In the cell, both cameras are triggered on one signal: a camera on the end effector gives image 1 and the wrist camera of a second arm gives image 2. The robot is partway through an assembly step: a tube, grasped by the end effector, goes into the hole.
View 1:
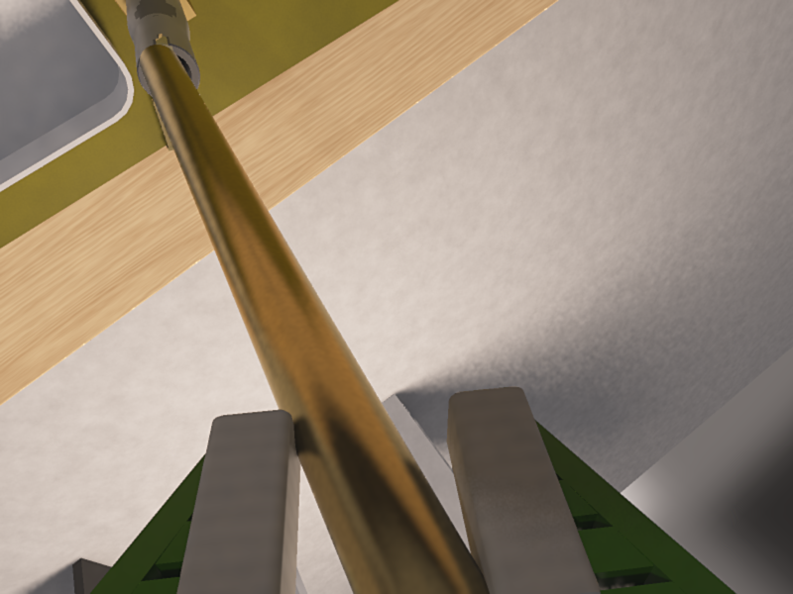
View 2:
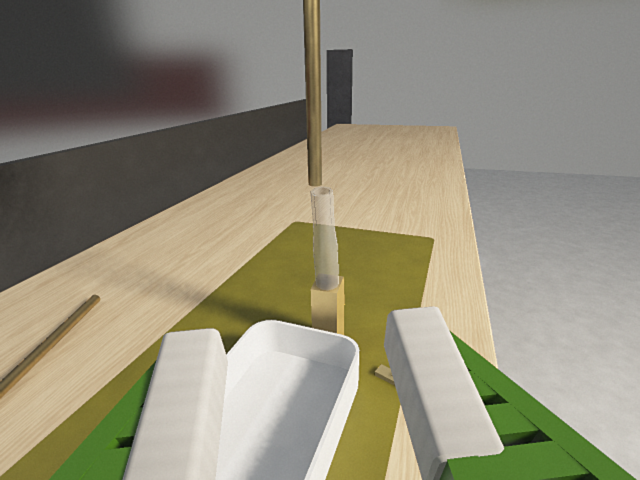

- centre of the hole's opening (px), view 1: (169, 74)
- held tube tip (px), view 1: (160, 64)
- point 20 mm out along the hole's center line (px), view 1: (174, 99)
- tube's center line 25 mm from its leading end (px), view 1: (174, 93)
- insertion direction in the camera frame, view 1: [-0.37, -0.61, 0.70]
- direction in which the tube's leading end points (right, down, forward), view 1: [-0.44, -0.58, 0.68]
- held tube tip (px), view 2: (315, 184)
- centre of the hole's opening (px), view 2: (321, 191)
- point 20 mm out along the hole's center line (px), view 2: (320, 166)
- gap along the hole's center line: 5 mm
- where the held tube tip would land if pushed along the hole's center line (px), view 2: (315, 190)
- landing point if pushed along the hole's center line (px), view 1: (159, 58)
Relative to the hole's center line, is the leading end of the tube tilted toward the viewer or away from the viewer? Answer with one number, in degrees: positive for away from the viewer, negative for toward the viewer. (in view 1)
1
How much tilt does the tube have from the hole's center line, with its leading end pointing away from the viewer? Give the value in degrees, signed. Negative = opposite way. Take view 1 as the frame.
1
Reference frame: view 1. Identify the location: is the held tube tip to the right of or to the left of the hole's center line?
left
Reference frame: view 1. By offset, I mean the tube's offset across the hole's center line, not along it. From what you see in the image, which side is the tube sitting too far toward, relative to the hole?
The left
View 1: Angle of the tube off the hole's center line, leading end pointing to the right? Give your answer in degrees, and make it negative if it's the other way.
-5
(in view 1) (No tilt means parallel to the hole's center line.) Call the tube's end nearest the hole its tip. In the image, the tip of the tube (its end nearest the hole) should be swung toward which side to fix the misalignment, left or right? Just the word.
right
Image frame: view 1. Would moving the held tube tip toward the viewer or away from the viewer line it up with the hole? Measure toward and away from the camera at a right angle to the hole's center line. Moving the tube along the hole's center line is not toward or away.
away
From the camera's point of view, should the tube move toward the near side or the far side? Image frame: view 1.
Toward the far side.
